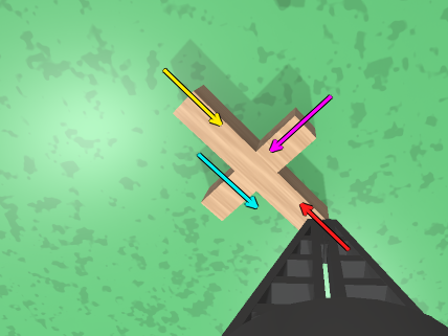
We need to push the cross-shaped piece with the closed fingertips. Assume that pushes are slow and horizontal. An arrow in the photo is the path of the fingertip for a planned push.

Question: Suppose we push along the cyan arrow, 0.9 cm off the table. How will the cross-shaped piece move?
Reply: It slides, and turns counterclockwise by about 40° (seen from above).
